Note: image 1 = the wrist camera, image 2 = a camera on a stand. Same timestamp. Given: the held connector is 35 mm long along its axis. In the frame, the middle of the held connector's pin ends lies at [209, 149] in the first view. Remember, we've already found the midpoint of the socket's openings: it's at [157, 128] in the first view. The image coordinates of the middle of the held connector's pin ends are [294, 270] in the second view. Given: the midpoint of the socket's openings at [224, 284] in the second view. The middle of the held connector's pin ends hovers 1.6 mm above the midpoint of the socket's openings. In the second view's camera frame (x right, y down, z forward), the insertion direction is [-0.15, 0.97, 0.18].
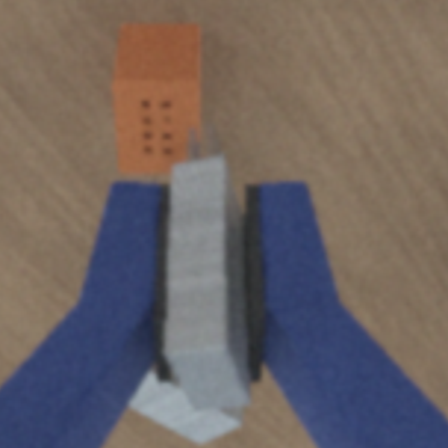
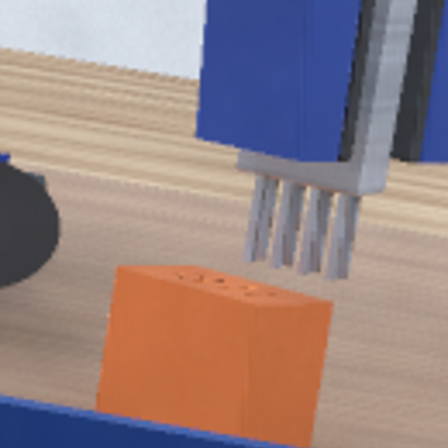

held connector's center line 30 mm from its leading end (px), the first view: [209, 341]
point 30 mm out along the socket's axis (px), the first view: [144, 314]
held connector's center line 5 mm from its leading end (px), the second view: [304, 211]
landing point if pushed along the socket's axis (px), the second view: [291, 288]
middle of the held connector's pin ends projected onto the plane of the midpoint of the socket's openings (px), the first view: [209, 141]

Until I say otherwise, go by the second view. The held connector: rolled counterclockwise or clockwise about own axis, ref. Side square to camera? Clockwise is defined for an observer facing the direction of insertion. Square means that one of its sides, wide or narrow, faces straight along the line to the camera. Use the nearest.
clockwise

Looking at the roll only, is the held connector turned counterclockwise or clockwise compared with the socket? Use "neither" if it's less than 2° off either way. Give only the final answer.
counterclockwise

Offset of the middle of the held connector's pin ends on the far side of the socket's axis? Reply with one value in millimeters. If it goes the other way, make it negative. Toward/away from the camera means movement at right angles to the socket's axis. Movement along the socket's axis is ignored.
4

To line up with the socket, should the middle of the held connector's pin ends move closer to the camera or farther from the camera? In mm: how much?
closer, 4 mm

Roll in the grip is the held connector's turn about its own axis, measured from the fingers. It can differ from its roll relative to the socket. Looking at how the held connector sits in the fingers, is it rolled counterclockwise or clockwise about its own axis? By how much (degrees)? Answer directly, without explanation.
counterclockwise, 14.3°
